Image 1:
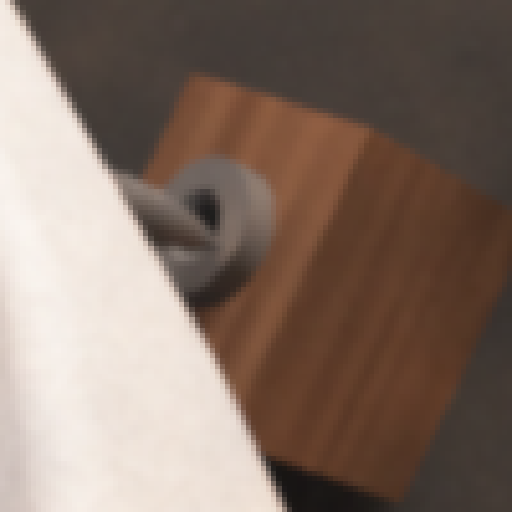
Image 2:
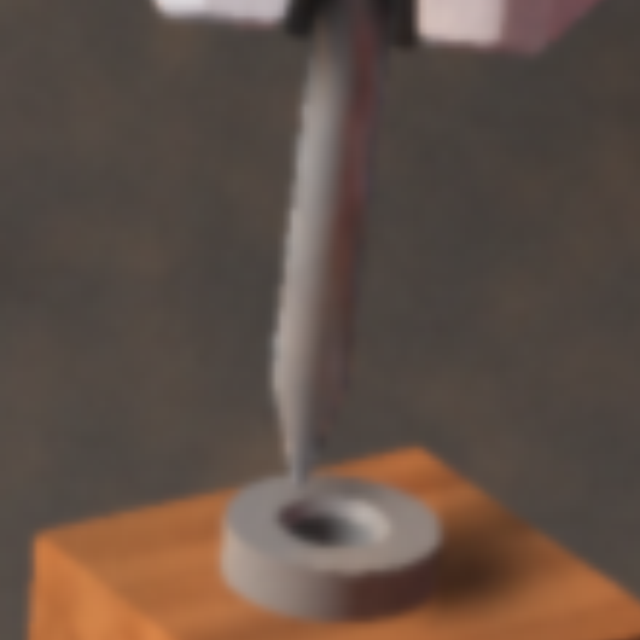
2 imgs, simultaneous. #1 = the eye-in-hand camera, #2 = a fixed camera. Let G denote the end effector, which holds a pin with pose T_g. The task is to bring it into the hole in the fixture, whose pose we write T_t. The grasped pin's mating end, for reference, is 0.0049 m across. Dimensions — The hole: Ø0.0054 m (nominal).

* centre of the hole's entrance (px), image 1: (193, 225)
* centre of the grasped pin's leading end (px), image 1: (220, 247)
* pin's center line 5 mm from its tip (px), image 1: (179, 230)
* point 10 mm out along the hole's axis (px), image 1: (114, 187)
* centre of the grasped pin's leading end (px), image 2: (298, 484)
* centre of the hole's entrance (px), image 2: (333, 522)
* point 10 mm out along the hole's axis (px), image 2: (345, 381)
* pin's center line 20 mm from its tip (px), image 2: (331, 202)
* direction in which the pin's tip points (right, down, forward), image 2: [-0.08, 0.94, 0.33]
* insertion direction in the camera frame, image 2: [-0.05, 0.94, 0.34]
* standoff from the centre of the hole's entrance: 0.2 mm
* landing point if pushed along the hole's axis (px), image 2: (298, 487)
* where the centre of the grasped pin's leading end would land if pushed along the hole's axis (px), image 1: (221, 247)
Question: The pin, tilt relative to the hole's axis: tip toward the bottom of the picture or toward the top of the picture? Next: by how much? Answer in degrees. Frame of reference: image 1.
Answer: 2 deg up
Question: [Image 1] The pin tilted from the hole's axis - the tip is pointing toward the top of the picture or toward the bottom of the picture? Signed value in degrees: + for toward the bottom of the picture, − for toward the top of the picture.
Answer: -2
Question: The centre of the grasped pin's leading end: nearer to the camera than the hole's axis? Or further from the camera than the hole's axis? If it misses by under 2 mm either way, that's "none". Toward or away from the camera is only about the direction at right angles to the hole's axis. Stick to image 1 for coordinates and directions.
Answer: nearer
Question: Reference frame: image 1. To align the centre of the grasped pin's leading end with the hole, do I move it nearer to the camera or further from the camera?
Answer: further
